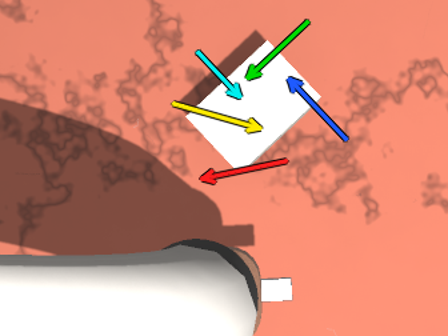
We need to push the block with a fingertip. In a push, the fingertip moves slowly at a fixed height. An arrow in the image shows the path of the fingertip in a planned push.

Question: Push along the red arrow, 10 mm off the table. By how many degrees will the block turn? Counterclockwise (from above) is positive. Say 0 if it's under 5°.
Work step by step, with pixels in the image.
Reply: The push goes from (285, 161) to (202, 178).
In the image, it goes mostly left.
The center of mass is at (254, 108).
The push's line passes below the center of mass.
Pushing left, below the center of mass, turns it clockwise.
Answer: -19
